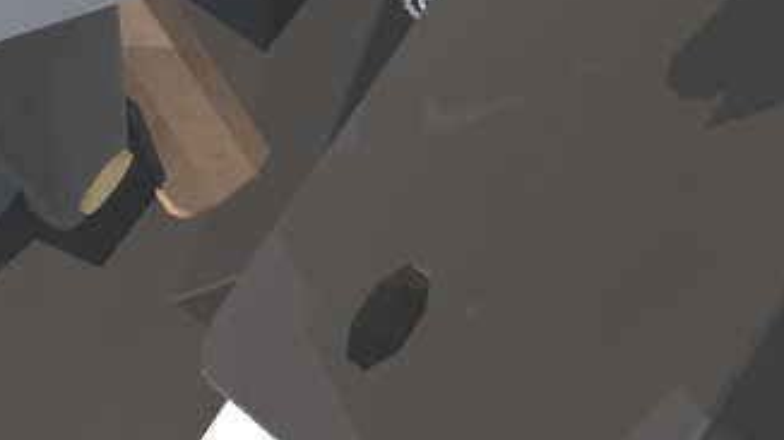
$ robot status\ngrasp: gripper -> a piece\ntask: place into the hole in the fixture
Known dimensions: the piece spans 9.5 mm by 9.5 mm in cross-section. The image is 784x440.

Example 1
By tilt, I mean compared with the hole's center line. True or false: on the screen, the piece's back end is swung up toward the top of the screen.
True

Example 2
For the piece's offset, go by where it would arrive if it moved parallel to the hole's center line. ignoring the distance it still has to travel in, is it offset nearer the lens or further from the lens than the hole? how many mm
nearer the lens, 6.2 mm

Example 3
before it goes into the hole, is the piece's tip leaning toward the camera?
yes
